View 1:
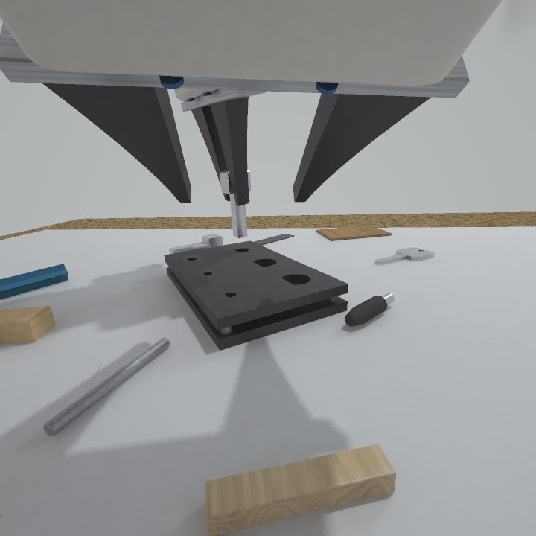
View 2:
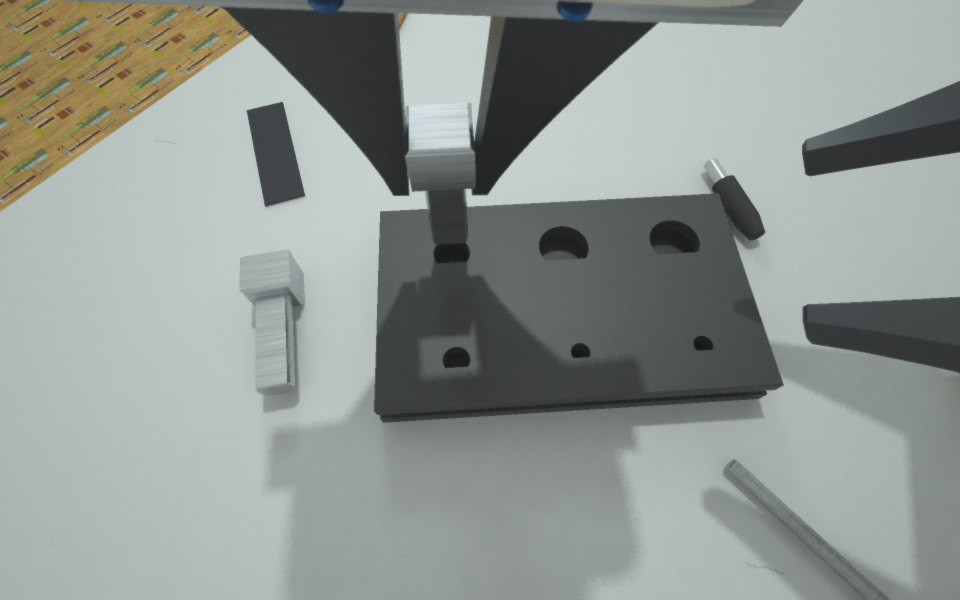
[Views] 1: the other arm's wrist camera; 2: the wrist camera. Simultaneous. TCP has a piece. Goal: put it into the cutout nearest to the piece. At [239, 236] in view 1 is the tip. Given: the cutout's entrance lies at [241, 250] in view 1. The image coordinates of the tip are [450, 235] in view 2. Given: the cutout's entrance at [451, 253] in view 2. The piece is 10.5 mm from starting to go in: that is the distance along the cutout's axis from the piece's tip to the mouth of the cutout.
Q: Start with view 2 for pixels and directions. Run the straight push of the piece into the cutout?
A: Yes. It's lined up and straight, so slide it straight in.
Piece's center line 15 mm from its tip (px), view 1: [238, 215]
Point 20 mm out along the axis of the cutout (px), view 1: [238, 223]
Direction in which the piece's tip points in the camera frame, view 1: [0.05, 0.95, 0.31]
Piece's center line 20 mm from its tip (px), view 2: [446, 195]
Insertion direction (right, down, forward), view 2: [0.00, 0.44, 0.90]
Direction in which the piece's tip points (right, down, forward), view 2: [0.00, 0.44, 0.90]
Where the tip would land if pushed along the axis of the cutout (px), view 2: [451, 253]
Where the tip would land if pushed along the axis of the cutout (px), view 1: [240, 250]
